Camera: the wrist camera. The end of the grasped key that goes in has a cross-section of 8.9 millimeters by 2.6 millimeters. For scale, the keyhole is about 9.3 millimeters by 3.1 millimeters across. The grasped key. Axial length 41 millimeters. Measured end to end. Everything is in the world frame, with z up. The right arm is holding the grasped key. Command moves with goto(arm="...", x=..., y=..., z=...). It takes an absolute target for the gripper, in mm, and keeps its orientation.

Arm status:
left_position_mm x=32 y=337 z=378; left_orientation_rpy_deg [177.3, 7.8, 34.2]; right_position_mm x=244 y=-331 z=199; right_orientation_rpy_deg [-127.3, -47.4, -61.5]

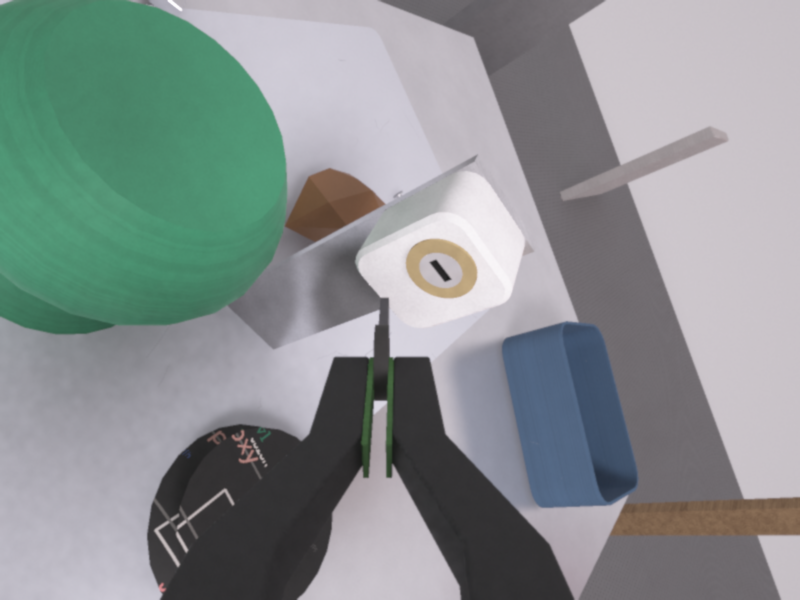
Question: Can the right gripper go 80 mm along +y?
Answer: goto(arm="right", x=244, y=-251, z=199)
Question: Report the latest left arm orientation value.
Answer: [177.3, 7.8, 34.2]
